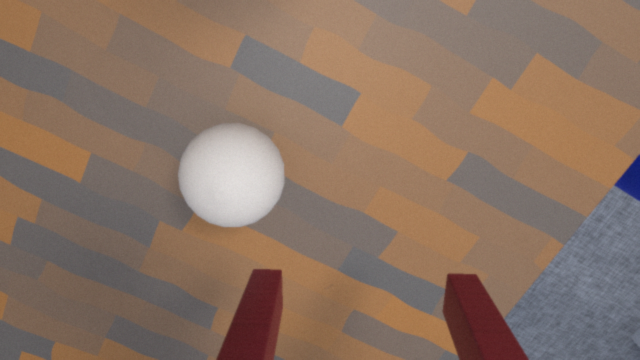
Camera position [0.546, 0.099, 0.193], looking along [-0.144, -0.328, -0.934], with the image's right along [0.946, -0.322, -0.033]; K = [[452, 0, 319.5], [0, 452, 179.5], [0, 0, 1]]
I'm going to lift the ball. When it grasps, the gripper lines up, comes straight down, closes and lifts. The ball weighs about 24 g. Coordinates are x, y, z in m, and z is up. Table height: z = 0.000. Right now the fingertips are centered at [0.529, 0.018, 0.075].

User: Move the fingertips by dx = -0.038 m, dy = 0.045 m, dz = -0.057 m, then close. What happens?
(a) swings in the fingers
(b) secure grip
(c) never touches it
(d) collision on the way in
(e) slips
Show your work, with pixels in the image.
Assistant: Open fingertips: [171, 143] and [294, 145]
Their height above the table: 0.018 m
Way in: clear.
The fingers overlap it by 0.024 m from their tips.
Width at the pads: 0.040 m
Once gripped, the pads press on it about 20° from head-on.
Weight: about 24 g
Center of mass: [232, 175], 0.012 m horizontally from the middle of where it's gripped
The pads can hold that.
Answer: b
